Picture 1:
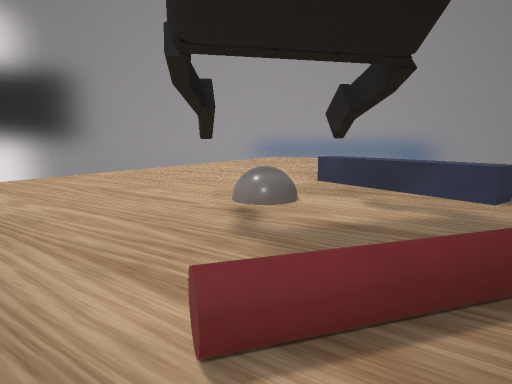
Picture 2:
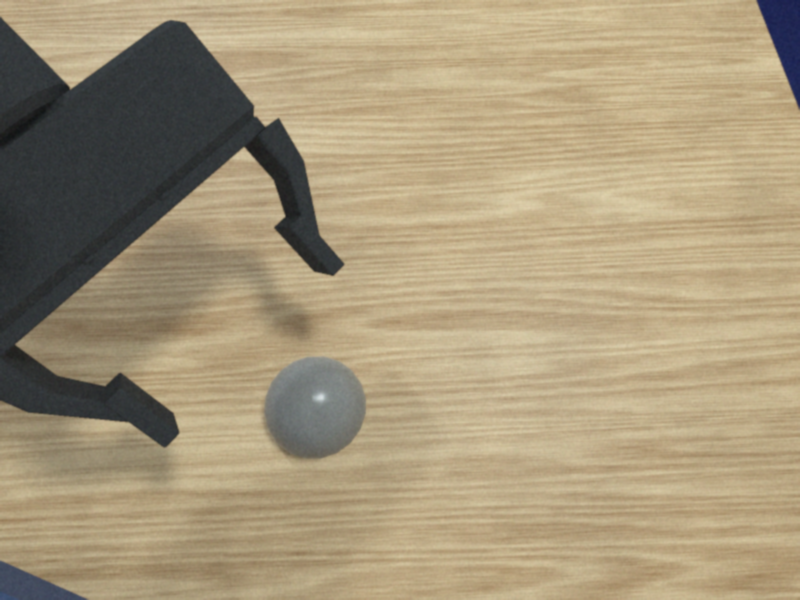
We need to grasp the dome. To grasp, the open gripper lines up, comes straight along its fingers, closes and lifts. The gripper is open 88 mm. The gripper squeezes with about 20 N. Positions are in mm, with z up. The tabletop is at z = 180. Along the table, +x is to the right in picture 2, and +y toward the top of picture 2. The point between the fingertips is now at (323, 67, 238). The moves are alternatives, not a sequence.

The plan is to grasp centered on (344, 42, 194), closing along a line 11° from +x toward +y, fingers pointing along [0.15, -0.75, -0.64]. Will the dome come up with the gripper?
Yes.

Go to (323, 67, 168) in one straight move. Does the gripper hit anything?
Yes.
